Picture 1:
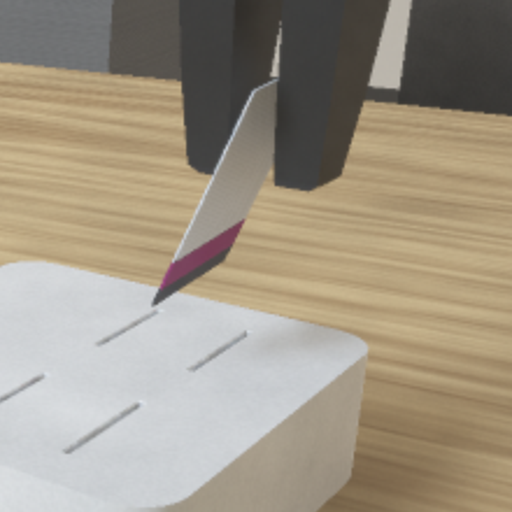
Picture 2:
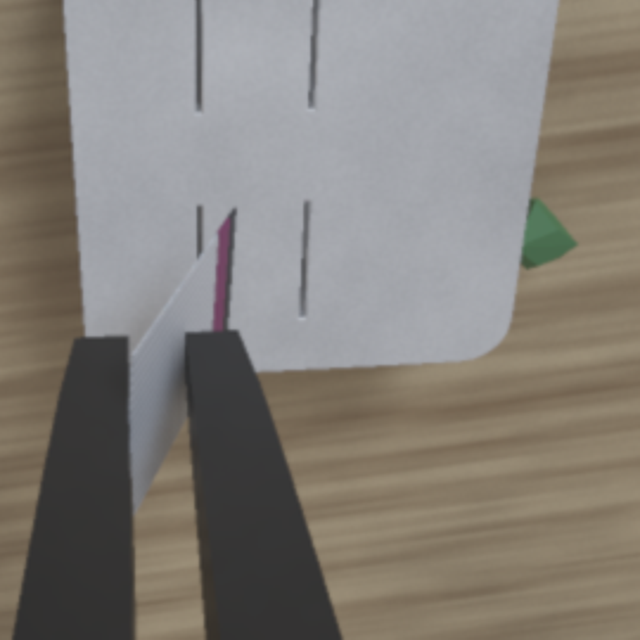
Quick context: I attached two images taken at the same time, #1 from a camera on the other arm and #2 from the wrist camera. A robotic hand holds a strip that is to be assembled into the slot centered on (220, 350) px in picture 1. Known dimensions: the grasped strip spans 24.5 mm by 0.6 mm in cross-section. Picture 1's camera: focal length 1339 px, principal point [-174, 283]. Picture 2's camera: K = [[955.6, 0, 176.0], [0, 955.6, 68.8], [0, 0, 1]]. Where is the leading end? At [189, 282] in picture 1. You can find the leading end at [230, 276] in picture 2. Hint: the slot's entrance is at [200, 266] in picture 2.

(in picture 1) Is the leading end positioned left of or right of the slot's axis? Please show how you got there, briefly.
Leading end at [189, 282], slot at [220, 350]
Gap along the axis ≈ 14.6 mm
Pushed straight in, it lands at [182, 357]
Its miss has a component of 37.7 px left
Scale that way ≈ 5.63 px/mm
Offset = 37.7 / 5.63 = 6.7 mm
So: Left
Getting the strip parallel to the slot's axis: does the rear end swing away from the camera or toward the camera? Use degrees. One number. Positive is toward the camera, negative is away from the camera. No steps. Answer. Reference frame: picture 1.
-16
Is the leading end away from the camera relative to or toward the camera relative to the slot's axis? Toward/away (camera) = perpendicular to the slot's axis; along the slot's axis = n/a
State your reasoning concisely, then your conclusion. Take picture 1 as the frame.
Picture 1: leading end at [189, 282], slot at [220, 350]
Picture 2: leading end at [230, 276], slot at [200, 266]
Let g be the gap along the axis, d the offset away from picture 1's camera, and s the offset to the right in picture 1
s ≈ -6.7 mm
In picture 1 it looks 11.5 mm out along the axis: 0.93 g + 0.36 d = 11.5
In picture 2 it looks 2.3 mm out along the axis: 0.57 g + 0.78 d + 0.25 s = 2.3
Solving: g = 14.5 mm, d = -5.5 mm
So: Toward
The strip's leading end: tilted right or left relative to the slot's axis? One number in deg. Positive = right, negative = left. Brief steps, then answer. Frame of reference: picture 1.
Leading end at [189, 282]
30 mm back along its center line: [255, 145]
If it were straight, that would be at [203, 117]
The difference has a component of 54.2 px right
At about 6.16 px/mm, that's 54.2 / 6.16 = 8.8 mm
Its rear end leans asin(8.8 / 30) = 17° that way, so its leading end points left
So: -17
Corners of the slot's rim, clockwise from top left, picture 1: [187, 369], [246, 331], [251, 332], [193, 370]
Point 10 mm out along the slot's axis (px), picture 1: [225, 299]
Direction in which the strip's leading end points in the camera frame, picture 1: [-0.20, 0.76, 0.62]
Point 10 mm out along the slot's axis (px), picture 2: [204, 300]
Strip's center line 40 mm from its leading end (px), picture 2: [142, 423]
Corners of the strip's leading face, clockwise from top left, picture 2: [233, 210], [236, 210], [227, 340], [224, 340]
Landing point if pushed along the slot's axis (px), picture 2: [221, 227]
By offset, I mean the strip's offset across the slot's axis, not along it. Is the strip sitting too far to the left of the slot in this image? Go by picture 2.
No
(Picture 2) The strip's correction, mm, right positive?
-4.8 mm
